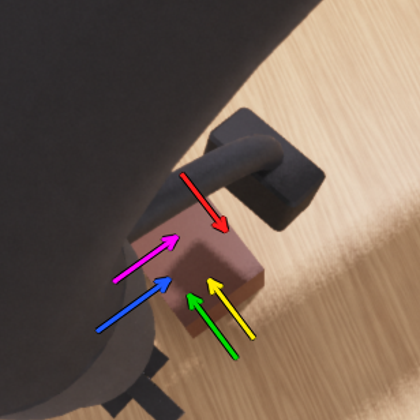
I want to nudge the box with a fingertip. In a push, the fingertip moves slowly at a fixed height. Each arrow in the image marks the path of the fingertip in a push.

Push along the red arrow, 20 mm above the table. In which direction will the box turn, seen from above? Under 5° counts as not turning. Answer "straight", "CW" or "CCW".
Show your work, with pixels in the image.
The push goes from (182, 174) to (225, 230).
In the image, it goes mostly down.
The center of mass is at (195, 264).
The push's line passes right of the center of mass.
Pushing down, right of the center of mass, turns it clockwise.
Answer: CW
